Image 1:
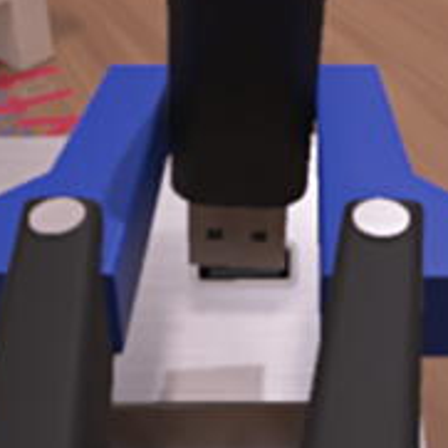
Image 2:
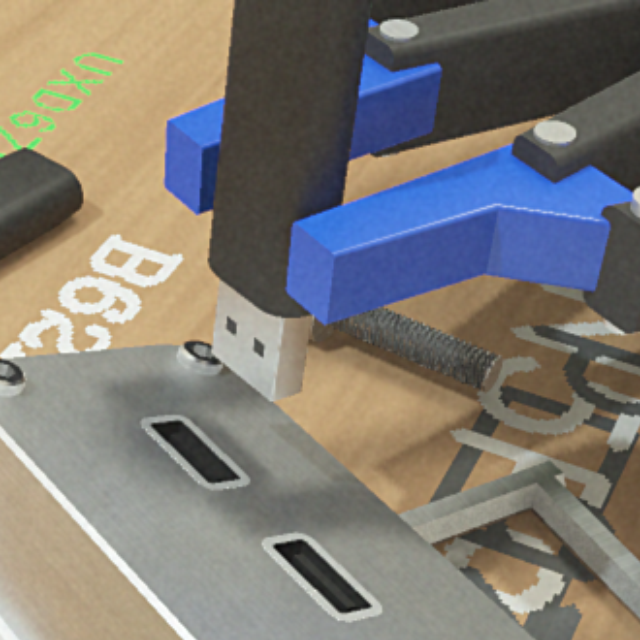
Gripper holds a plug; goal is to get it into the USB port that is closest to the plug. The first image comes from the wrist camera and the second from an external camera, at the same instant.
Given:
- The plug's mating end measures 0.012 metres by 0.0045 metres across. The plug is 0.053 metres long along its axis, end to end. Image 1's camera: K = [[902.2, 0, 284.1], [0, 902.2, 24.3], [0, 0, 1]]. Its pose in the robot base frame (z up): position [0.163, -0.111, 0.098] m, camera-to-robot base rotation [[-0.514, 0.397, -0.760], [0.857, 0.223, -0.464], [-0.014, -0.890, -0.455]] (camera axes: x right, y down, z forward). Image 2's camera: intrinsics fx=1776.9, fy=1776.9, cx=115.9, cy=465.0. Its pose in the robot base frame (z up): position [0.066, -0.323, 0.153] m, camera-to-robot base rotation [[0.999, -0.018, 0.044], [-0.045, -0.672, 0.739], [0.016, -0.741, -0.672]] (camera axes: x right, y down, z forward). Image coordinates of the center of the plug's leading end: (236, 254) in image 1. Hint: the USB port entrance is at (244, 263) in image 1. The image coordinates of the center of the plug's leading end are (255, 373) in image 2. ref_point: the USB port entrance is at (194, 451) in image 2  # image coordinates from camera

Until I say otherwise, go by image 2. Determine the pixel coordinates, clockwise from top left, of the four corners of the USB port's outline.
(147, 423), (181, 419), (242, 479), (209, 484)
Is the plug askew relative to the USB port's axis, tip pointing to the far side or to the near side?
Far side
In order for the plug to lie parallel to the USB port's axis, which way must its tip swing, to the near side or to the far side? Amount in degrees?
6.7 degrees to the near side
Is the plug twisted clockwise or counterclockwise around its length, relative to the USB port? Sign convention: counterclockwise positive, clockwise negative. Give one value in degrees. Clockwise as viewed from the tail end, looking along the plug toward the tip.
-0.8
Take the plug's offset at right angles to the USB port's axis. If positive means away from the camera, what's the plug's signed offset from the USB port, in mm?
+3 mm
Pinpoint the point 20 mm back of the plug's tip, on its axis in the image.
(274, 221)
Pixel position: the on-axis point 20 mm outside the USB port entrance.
(247, 306)
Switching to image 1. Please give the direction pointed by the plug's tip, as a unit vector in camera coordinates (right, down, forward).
[-0.05, 0.84, 0.54]
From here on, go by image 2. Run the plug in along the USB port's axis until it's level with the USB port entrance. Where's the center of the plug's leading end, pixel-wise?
(227, 448)
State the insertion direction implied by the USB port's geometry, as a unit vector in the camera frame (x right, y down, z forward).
[-0.28, 0.81, 0.51]
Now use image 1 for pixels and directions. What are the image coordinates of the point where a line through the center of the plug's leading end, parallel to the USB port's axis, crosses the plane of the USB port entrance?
(241, 296)
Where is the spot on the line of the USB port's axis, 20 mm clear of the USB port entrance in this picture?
(236, 178)
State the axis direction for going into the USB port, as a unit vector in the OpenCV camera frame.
[0.02, 0.70, 0.71]
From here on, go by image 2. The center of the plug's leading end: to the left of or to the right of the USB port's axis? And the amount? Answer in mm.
4 mm right
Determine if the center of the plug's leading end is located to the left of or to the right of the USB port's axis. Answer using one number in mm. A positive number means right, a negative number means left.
4
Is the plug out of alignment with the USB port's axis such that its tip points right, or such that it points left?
Right
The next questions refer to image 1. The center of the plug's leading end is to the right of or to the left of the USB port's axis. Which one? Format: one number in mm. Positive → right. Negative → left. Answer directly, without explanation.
-1
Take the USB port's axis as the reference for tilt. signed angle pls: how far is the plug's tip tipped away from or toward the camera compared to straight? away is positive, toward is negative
-12.0°
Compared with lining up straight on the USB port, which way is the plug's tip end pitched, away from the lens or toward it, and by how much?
Toward the lens, 12.0°
